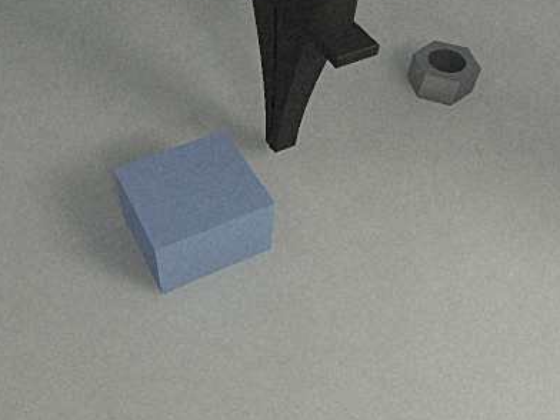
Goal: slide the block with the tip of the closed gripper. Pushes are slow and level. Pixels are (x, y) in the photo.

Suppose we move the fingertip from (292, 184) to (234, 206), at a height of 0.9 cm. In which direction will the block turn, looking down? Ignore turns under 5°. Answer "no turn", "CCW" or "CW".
no turn
